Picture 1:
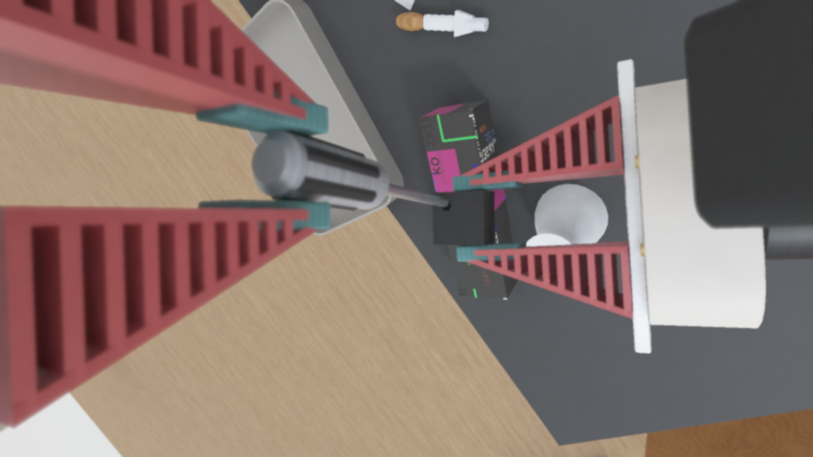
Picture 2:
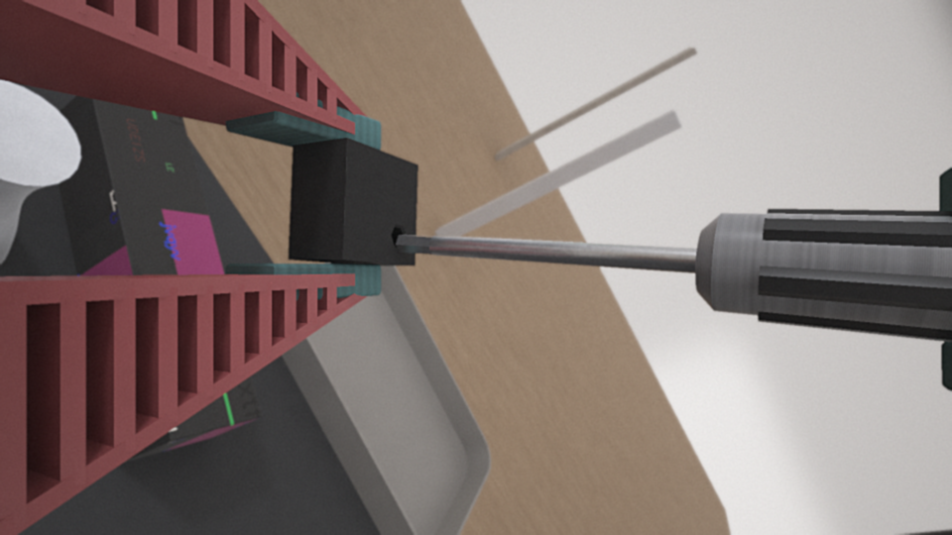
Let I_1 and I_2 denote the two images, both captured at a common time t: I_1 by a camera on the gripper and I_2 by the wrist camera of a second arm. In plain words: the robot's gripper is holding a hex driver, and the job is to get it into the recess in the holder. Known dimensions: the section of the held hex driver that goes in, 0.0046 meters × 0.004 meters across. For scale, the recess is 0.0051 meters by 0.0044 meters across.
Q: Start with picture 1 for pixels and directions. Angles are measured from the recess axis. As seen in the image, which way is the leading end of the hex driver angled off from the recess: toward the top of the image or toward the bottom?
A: bottom
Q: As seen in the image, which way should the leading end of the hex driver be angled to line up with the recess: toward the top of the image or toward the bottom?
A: top
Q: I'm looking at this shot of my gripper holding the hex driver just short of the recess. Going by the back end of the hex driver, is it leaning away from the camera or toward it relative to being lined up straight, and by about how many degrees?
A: Toward the camera, 2°
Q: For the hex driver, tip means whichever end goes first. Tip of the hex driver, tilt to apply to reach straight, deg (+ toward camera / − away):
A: 2°
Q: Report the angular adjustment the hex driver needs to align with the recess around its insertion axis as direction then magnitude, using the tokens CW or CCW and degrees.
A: CW 13
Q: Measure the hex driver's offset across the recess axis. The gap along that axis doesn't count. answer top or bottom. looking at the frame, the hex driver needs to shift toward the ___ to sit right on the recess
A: bottom
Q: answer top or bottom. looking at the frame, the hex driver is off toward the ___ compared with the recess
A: top
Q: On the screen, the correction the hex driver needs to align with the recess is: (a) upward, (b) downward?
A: (b) downward
